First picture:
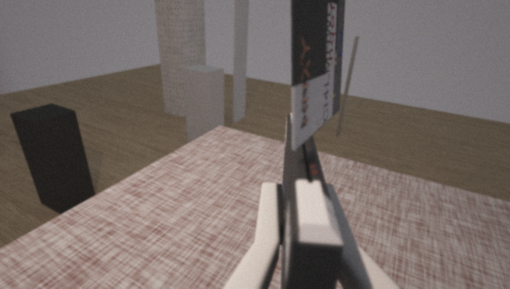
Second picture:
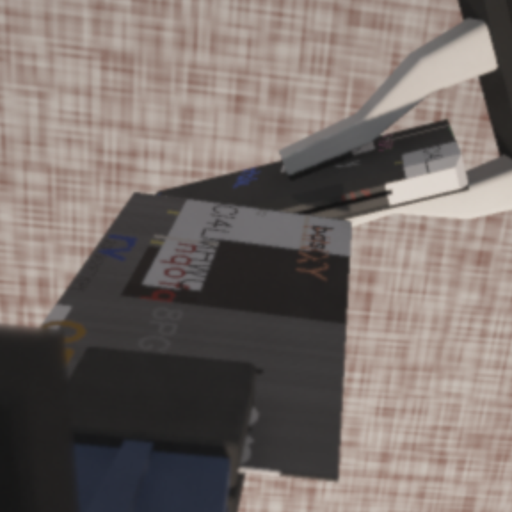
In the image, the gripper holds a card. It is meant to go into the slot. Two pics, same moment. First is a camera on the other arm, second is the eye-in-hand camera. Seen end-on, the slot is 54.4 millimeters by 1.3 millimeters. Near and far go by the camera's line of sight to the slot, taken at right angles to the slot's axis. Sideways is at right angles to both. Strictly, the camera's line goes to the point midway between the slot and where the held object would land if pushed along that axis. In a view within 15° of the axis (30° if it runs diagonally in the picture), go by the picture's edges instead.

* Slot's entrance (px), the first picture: (304, 144)
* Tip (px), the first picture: (320, 126)
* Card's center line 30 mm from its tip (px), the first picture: (323, 37)
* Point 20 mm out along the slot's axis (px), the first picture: (309, 84)
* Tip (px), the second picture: (244, 207)
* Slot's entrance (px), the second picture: (288, 216)
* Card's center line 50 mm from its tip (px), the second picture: (203, 321)
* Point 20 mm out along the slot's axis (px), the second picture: (279, 248)
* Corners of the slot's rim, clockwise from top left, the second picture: (190, 238), (387, 190), (388, 195), (192, 242)
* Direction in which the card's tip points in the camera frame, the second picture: [0.00, -0.48, 0.88]
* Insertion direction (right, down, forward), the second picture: [0.00, -0.41, 0.91]
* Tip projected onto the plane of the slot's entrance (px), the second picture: (246, 202)
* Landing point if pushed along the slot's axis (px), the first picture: (319, 136)
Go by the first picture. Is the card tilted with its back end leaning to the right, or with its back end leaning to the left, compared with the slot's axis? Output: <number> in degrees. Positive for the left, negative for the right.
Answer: 4
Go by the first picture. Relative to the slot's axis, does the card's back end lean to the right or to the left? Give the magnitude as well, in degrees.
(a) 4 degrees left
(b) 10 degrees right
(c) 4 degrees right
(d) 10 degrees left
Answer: a
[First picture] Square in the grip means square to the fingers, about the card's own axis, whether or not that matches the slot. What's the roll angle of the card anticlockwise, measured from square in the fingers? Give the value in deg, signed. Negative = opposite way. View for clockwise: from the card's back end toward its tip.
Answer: -1
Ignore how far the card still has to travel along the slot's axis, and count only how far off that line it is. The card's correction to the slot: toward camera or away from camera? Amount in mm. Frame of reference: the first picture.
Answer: Toward camera, 9.7 mm.
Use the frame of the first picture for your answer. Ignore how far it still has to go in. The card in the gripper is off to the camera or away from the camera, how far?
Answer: Away from the camera, 9.7 mm.
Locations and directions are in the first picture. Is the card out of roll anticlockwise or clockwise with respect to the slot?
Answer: Clockwise
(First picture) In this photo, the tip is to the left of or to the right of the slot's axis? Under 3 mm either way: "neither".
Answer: Right
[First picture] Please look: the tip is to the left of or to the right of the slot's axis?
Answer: Right
